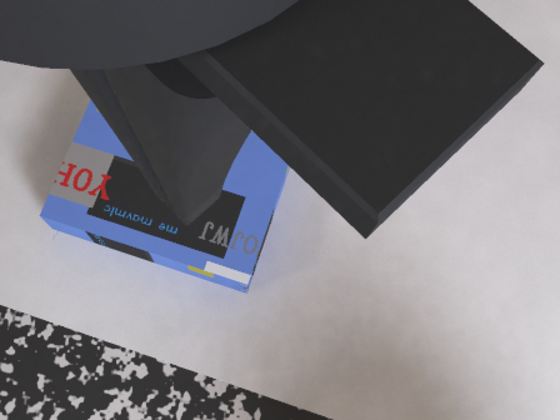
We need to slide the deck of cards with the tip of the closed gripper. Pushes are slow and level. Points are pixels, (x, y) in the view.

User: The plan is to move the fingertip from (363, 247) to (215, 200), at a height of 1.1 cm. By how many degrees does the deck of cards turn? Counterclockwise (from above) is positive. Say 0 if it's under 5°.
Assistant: 0

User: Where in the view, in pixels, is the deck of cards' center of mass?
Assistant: (171, 187)

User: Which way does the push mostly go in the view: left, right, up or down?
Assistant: left
